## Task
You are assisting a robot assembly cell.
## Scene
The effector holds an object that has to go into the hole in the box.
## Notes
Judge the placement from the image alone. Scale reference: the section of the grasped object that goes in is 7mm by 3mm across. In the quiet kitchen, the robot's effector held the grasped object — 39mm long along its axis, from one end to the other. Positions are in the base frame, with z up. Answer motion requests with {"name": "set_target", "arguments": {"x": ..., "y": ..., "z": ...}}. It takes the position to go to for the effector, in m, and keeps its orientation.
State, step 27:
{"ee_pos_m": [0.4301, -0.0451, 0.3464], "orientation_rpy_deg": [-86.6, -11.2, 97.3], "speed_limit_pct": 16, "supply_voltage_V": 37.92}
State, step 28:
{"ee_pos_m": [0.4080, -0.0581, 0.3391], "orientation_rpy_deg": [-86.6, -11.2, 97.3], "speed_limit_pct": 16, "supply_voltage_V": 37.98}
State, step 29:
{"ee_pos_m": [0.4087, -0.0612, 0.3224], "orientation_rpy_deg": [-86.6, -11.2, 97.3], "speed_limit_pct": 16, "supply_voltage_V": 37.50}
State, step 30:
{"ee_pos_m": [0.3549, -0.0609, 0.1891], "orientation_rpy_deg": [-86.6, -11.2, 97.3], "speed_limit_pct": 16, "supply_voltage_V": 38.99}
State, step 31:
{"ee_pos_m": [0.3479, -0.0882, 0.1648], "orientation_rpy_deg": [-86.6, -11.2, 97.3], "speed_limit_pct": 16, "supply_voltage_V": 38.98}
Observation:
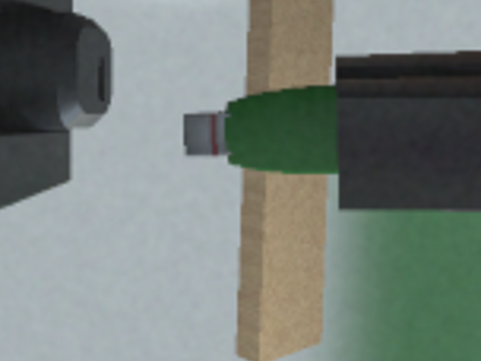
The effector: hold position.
{"name": "set_target", "arguments": {"x": 0.3479, "y": -0.0882, "z": 0.1648}}
